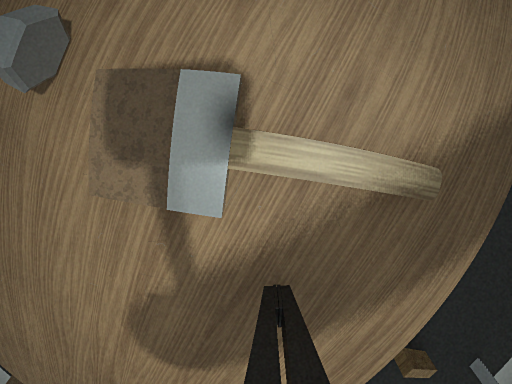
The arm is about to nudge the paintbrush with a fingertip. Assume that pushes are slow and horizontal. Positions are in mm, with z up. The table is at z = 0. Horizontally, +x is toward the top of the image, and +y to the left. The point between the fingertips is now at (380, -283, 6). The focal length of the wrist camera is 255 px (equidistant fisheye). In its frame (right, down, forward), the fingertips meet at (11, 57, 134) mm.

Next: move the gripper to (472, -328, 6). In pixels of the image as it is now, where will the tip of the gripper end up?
(374, 125)

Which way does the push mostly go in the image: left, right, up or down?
up

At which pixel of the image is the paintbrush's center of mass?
(222, 145)

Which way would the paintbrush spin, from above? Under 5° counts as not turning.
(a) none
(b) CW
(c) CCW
c
